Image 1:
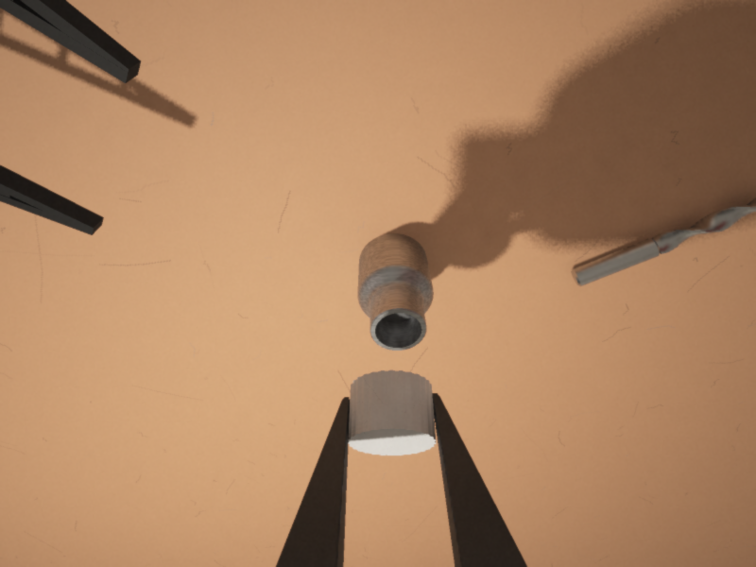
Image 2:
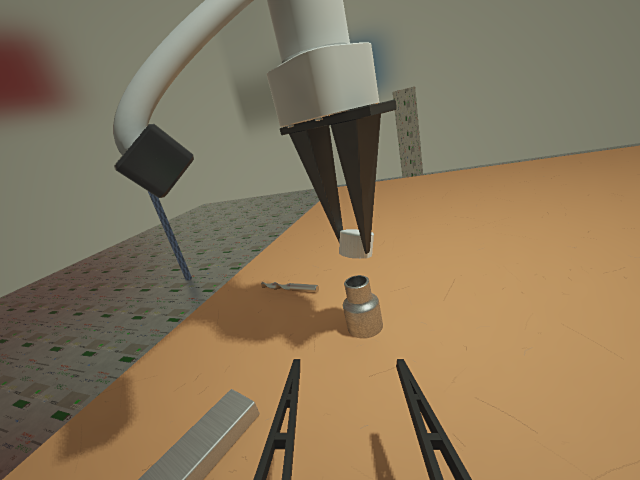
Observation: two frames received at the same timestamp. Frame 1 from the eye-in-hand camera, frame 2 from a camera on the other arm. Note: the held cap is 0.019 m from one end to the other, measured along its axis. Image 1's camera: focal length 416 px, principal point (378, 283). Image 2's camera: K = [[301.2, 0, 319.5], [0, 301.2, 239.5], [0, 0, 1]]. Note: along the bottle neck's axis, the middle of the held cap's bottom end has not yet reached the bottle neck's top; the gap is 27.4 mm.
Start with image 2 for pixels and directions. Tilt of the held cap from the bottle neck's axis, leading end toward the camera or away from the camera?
toward

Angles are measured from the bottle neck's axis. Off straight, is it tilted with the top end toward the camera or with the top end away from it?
Top away

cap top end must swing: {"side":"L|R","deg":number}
{"side":"L","deg":14.3}

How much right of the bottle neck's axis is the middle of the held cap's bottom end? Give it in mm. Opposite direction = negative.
+3.6

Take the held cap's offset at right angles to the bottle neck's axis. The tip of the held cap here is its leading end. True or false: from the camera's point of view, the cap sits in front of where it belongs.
True

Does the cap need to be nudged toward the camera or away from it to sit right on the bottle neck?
Away from it
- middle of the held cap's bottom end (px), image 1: (391, 388)
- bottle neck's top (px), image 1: (398, 331)
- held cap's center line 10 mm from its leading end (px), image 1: (391, 416)
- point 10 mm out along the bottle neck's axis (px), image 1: (399, 348)
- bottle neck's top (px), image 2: (356, 281)
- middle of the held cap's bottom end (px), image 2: (355, 254)
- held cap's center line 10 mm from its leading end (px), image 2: (356, 242)
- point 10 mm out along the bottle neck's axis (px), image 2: (354, 271)
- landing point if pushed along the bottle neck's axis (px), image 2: (360, 281)
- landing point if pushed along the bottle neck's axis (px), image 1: (388, 334)

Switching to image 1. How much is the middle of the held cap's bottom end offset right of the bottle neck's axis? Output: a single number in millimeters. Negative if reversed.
-4.1

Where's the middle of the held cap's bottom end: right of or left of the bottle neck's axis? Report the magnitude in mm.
4.1 mm left

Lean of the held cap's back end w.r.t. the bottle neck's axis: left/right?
left

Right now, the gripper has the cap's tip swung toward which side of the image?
Right
